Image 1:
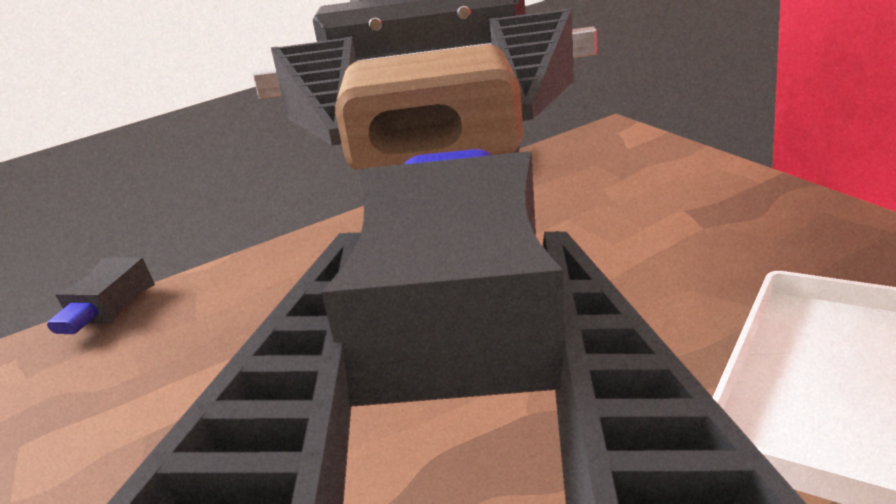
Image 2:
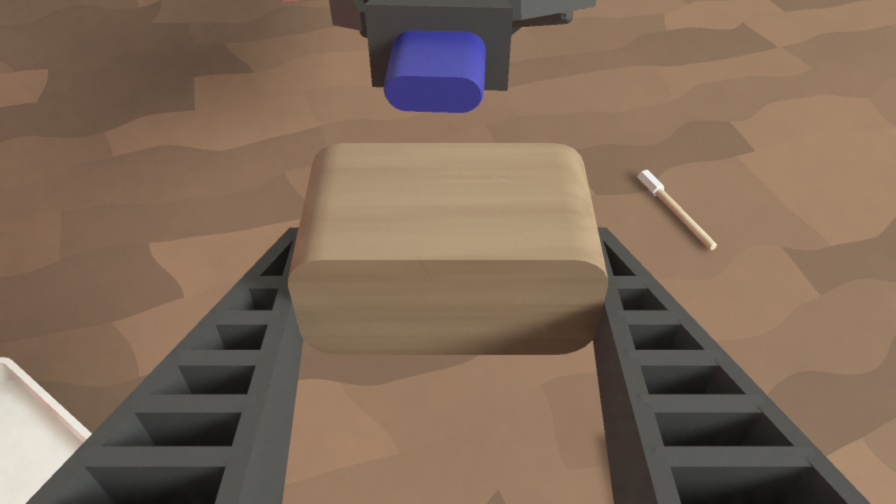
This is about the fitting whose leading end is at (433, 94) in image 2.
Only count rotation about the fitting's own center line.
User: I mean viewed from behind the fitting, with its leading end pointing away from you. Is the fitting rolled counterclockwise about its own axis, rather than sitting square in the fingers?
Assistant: Yes
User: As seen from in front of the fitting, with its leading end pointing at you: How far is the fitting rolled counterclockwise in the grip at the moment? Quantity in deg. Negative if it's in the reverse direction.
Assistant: -6
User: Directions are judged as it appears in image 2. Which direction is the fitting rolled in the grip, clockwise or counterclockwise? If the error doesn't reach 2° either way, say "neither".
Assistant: Clockwise
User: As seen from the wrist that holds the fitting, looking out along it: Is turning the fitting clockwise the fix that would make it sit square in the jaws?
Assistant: Yes
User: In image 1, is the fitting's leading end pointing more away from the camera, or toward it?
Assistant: Away
